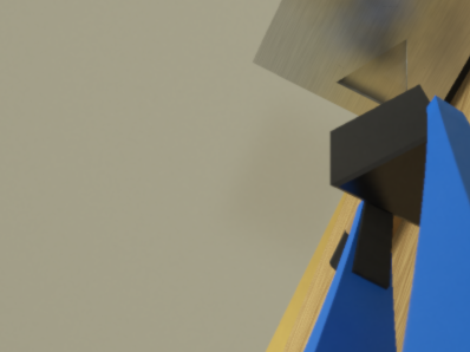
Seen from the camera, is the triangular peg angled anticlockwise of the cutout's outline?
No

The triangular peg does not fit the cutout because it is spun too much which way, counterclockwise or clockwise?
clockwise

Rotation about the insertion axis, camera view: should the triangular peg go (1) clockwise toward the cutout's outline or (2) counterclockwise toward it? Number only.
2

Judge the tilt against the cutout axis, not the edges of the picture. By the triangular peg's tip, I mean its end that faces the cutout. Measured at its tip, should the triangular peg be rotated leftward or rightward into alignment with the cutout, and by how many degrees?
Rightward, 4°

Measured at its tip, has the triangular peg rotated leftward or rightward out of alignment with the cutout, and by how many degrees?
Leftward, 4°

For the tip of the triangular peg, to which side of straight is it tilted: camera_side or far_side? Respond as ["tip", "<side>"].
["tip", "camera_side"]

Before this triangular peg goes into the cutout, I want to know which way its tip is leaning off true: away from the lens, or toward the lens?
Toward the lens

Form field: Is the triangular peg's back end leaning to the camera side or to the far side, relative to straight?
The back end leans 2° to the far side.
